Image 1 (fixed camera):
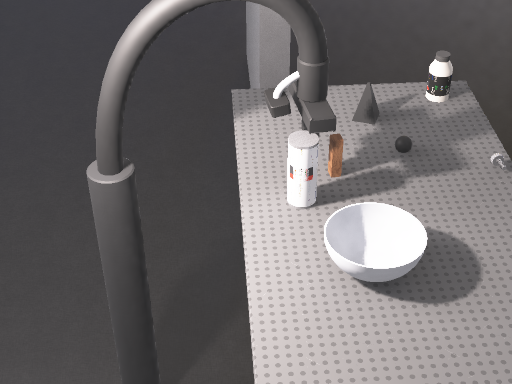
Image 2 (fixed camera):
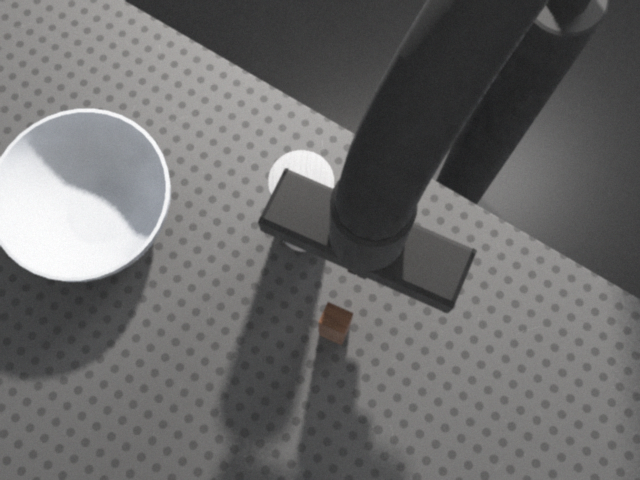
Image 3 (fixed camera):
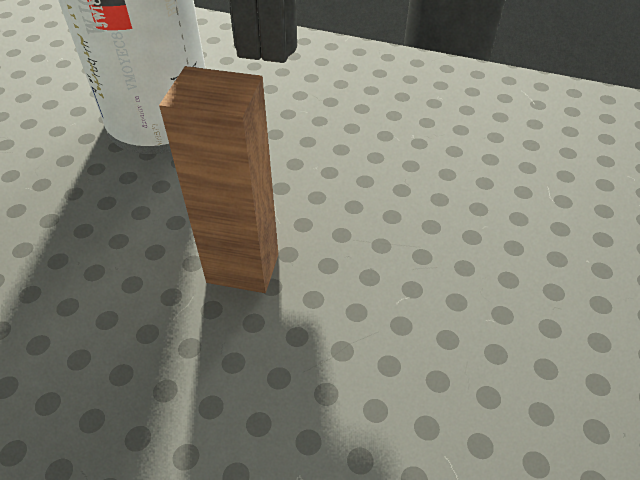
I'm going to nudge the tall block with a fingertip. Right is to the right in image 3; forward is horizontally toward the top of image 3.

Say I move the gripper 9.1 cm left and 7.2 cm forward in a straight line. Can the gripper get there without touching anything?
No.
